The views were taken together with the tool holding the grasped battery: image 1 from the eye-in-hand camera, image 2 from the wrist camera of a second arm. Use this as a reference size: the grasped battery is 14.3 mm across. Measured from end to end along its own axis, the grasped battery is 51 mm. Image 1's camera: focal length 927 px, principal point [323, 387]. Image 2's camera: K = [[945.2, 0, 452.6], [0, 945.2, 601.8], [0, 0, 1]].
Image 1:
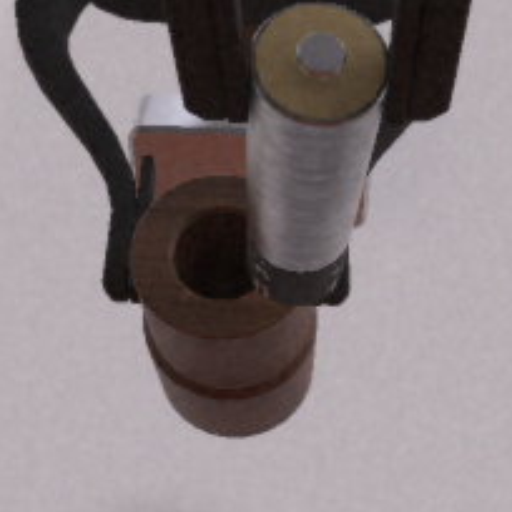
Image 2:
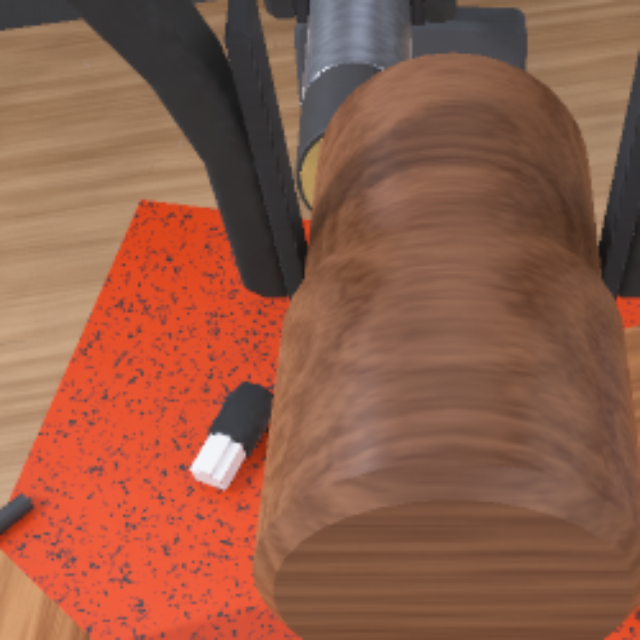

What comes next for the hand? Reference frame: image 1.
Tilt the grasped battery's tail end 2 degrees to the left and 3 degrees further from the camera, pivoting on its tip. Move the grasped battery 11 mm to the left and 7 mm further from the camera. Then guide it straight in.
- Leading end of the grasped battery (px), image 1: [294, 263]
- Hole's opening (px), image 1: [222, 253]
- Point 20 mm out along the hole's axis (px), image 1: [213, 187]
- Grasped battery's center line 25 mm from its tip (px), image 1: [305, 182]
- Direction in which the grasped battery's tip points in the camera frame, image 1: [-0.08, 0.27, 0.96]
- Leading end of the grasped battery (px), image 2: [355, 182]
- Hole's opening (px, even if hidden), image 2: [453, 186]
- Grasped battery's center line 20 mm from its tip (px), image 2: [358, 91]
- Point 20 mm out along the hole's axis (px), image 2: [453, 78]
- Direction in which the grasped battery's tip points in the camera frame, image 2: [0.04, 0.84, -0.54]
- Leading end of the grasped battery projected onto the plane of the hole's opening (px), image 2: [351, 230]
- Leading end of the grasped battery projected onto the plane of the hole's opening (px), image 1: [294, 287]
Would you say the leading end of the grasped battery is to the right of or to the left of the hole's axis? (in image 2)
Left
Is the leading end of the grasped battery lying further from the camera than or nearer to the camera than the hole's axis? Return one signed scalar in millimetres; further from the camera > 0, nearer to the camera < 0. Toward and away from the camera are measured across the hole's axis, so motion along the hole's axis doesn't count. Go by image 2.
7
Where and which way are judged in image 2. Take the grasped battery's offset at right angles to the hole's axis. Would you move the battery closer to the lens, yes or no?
Yes
